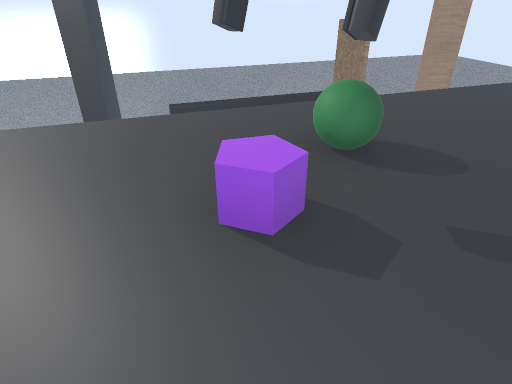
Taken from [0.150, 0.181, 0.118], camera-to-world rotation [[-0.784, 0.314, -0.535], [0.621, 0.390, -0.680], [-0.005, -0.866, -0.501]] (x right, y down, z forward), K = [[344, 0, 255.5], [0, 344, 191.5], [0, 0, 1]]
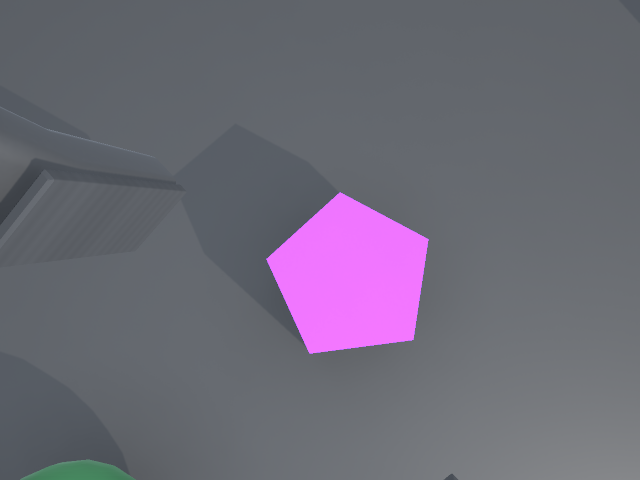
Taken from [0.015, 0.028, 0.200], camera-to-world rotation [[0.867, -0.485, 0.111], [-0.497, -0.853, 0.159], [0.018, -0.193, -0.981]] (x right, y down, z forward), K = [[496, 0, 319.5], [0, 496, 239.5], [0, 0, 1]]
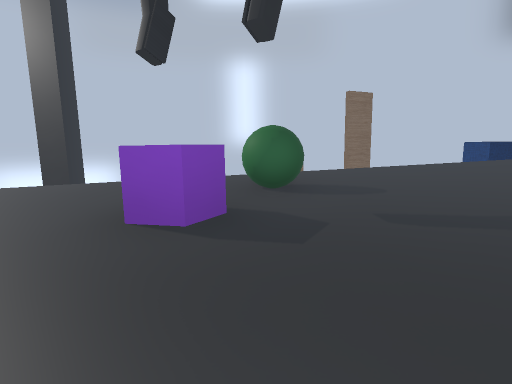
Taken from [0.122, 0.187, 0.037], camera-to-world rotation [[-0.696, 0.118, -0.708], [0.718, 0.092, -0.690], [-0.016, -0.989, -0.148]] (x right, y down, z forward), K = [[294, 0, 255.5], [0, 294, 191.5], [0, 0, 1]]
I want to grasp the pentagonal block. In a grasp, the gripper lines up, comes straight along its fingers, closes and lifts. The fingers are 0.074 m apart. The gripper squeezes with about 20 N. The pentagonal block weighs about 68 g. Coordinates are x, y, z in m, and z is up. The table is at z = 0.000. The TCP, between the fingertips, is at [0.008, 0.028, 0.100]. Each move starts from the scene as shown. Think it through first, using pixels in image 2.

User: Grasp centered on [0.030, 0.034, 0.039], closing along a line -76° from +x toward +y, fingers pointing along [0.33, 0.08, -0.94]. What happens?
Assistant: Open fingertips: [265, 215] and [424, 380]
Their height above the table: 0.039 m
Way in: clear.
The fingers overlap it by 0.004 m from their tips.
They meet a corner or a slope.
That's too steep for friction to hold.
Answer: It slips out of the fingers as they lift.

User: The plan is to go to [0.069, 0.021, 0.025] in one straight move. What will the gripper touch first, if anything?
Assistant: Path of the gripper's tip: [283, 354] to [453, 279]
Height above the table: 0.100 m to 0.025 m
After 0.075 m, a finger hits the pentagonal block at [318, 212].
Answer: The pentagonal block

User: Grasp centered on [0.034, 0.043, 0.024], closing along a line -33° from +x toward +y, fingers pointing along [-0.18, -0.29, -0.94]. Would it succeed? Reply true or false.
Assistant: Open fingertips: [233, 266] and [439, 277]
Their height above the table: 0.024 m
Way in: clear.
The fingers overlap it by 0.020 m from their tips.
Width at the pads: 0.052 m
Once gripped, the pads press on it head-on.
Weight: about 68 g
Center of mass: [347, 281]
The pads can hold that.
Answer: true

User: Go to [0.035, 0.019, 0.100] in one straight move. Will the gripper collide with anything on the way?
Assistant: Path of the gripper's tip: [283, 354] to [421, 327]
Height above the table: 0.100 m to 0.100 m
Nothing is in the way.
Answer: No

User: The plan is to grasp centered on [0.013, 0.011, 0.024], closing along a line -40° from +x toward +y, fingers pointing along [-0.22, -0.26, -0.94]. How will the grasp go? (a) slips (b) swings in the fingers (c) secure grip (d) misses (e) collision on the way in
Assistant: Open fingertips: [226, 364] and [439, 403]
Their height above the table: 0.024 m
Way in: clear.
The fingers overlap it by 0.019 m from their tips.
They meet a corner or a slope.
That's too steep for friction to hold.
Answer: a
